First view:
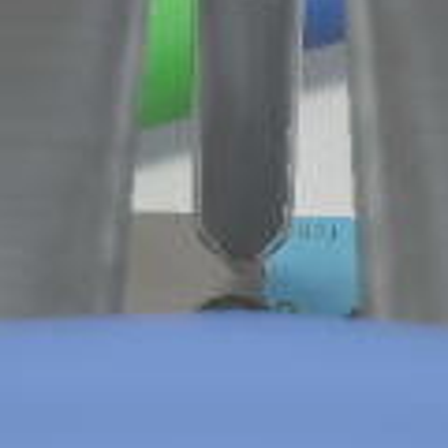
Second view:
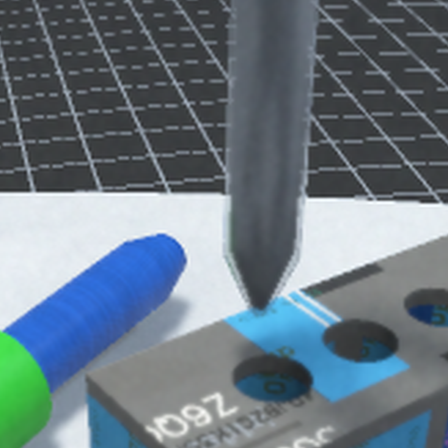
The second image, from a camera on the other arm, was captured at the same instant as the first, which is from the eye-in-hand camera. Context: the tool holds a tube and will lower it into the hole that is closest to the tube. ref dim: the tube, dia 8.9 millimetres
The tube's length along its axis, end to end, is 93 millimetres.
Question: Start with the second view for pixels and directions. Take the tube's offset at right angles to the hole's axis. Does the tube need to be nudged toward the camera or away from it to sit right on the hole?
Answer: Toward it

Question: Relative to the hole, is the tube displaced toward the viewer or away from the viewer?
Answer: Away from the viewer

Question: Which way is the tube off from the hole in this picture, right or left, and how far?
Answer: Left, 2.0 mm
